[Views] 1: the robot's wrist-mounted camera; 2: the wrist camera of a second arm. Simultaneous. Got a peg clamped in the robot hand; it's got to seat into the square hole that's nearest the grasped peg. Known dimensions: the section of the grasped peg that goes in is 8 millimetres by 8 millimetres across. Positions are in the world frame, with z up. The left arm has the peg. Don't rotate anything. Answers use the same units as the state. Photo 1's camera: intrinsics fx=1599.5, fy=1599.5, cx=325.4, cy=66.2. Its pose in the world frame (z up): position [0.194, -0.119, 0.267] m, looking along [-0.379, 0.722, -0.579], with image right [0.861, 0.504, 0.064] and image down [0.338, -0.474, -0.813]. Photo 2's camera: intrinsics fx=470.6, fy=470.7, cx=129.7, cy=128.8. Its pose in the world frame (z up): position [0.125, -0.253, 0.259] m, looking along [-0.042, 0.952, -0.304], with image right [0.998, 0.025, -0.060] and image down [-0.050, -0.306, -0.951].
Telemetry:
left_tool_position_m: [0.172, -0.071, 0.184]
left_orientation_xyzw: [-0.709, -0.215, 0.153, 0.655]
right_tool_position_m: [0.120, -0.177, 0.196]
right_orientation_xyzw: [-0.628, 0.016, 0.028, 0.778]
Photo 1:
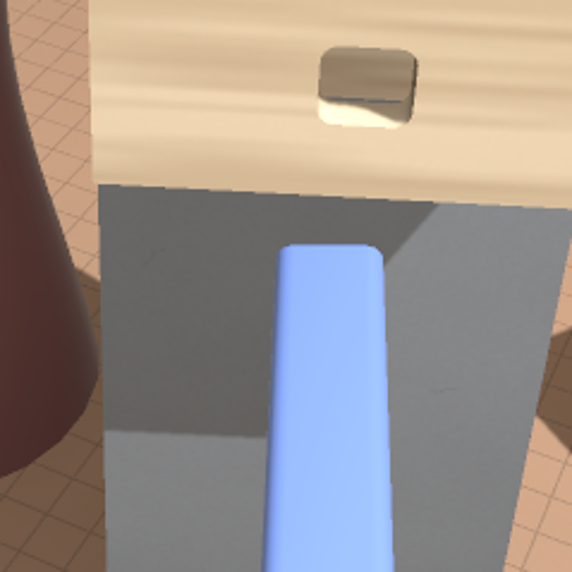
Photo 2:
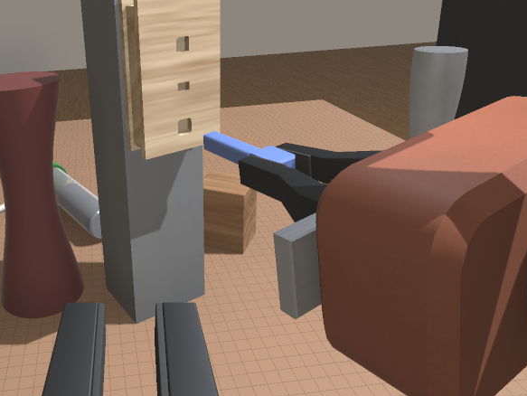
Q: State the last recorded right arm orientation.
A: [-0.628, 0.016, 0.028, 0.778]

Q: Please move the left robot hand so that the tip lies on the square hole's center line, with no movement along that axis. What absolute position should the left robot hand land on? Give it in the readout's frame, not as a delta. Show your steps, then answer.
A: Now at [0.172, -0.071, 0.184]
Move by [0.003, 0.002, 0.000]
x: 0.172 + 0.003 = 0.175
y: -0.071 + 0.002 = -0.069
z: 0.184 + 0.000 = 0.184
Final answer: [0.175, -0.069, 0.184]
